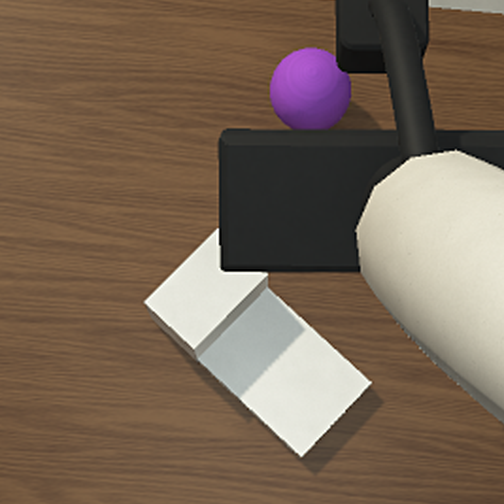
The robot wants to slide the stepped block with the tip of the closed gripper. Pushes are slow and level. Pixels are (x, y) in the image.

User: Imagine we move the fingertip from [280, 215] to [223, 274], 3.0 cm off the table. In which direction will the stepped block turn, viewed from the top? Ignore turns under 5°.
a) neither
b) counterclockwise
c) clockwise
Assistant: b
